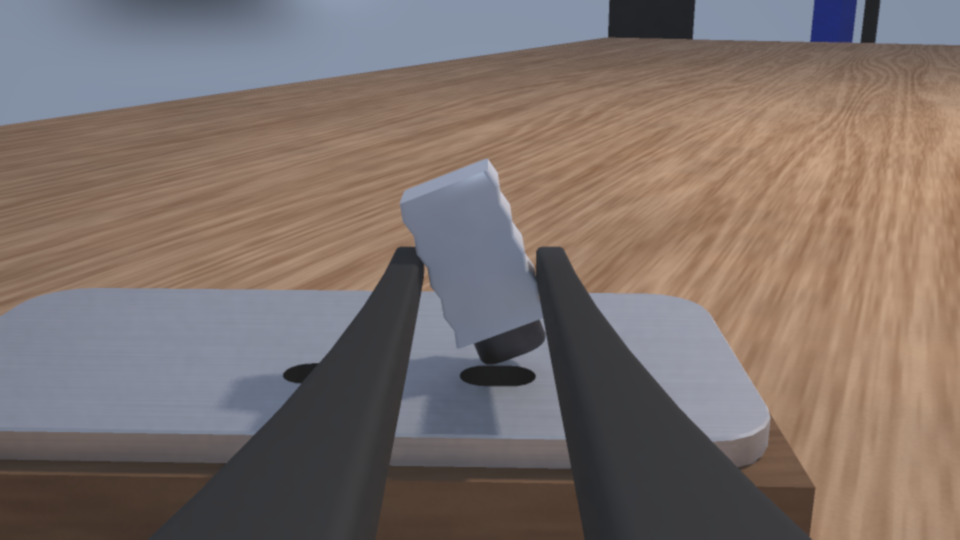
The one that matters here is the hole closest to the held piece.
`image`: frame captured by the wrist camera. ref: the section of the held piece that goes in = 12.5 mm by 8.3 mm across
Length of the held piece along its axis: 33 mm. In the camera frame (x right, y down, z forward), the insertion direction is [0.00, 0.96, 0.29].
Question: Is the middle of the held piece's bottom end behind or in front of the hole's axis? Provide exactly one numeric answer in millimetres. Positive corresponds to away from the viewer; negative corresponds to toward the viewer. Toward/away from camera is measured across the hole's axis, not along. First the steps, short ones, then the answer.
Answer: Bottom at (513, 349), hole at (497, 375)
Gap along the axis ≈ 2.9 mm
Pushed straight in, it lands at (513, 364)
Its miss has a component of 11.4 px away from the viewer
Scale that way ≈ 2.25 px/mm
Offset = 11.4 / 2.25 = 5.1 mm
So: 5.1
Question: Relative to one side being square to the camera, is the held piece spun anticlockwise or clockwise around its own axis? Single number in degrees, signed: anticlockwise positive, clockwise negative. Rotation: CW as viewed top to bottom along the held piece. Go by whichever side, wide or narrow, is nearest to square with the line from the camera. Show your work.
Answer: Across its bottom, its midline runs from (483, 360) to (544, 338)
Square to the camera, that would run from (483, 361) to (544, 336)
So it's rolled about 6° clockwise
So: -6
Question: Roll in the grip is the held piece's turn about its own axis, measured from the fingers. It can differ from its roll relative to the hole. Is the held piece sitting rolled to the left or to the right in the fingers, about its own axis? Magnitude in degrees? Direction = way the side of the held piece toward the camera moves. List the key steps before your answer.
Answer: Across its bottom, its midline runs from (483, 360) to (544, 338)
Square in the fingers, that would run from (483, 360) to (544, 338)
So it's rolled about 0°
So: 0°
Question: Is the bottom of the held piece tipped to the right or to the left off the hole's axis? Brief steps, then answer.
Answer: Bottom at (513, 349)
30 mm back along its center line: (450, 195)
If it were straight, that would be at (515, 183)
The difference has a component of 65.0 px to the left
At about 5.93 px/mm, that's 65.0 / 5.93 = 11.0 mm
Its top leans asin(11.0 / 30) = 22° that way, so its bottom points to the right
So: right
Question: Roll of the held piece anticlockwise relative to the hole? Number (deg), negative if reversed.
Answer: 2
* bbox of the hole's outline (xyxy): [459, 365, 535, 386]
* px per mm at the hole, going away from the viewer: 2.3
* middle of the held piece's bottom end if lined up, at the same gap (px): (497, 360)
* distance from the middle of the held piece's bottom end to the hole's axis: 5.8 mm
